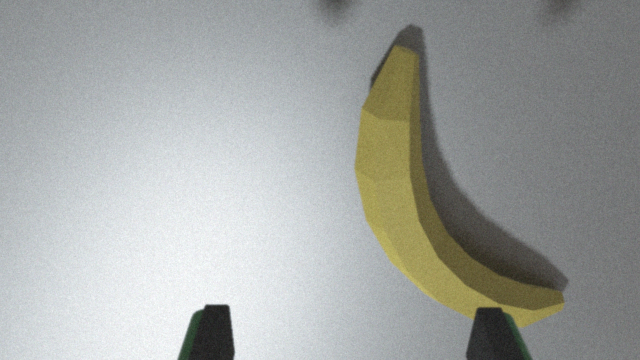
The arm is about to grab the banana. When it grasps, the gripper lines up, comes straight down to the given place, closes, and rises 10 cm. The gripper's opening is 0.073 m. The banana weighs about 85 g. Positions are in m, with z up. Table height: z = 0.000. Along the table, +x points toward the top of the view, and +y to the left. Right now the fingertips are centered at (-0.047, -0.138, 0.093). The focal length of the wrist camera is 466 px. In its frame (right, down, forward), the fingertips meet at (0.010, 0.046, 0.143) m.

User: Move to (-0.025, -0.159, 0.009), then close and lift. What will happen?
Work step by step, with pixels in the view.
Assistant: Open fingertips: (307, 147) and (472, 149)
Their height above the table: 0.009 m
Way in: clear.
The fingers overlap it by 0.017 m from their tips.
Width at the pads: 0.030 m
Once gripped, the pads press on it about 10° from head-on.
Weight: about 85 g
Center of mass: (436, 235), 0.049 m horizontally from the middle of where it's gripped
The pads can hold that.
Answer: It's held firmly, and lifts cleanly.

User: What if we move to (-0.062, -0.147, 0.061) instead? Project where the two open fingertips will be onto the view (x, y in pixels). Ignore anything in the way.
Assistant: (274, 293) and (465, 295)

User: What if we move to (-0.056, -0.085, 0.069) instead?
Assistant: (99, 295) and (300, 297)

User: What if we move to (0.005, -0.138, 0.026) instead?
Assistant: (250, 96) and (443, 98)

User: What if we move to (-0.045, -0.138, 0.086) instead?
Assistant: (236, 308) and (464, 311)

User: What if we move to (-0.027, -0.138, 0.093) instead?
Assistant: (226, 279) and (481, 282)

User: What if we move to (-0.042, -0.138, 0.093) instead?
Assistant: (231, 318) and (472, 321)

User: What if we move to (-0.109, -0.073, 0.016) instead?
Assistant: (143, 299) and (284, 300)
